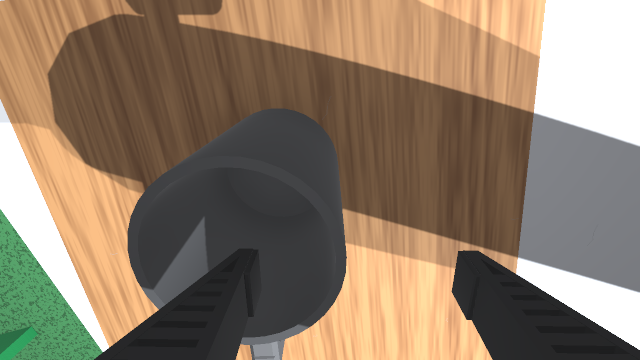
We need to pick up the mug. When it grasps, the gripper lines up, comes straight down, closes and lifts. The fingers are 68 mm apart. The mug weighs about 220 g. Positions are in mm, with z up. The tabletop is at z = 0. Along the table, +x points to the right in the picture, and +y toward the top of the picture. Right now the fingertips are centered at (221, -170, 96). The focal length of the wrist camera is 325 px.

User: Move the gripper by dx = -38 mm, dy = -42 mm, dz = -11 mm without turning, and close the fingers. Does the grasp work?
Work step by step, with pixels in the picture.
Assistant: Open fingertips: (184, 334) and (341, 337)
Their height above the table: 84 mm
Way in: clear.
The fingers overlap it by 5 mm from their tips.
Width at the pads: 12 mm
Once gripped, the pads press on it head-on.
Weight: about 220 g
Center of mass: (269, 206), 45 mm horizontally from the middle of where it's gripped
The pads can hold that.
Answer: Yes

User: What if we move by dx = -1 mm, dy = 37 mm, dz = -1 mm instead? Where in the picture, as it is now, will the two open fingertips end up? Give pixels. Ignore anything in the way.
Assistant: (250, 169) and (466, 169)
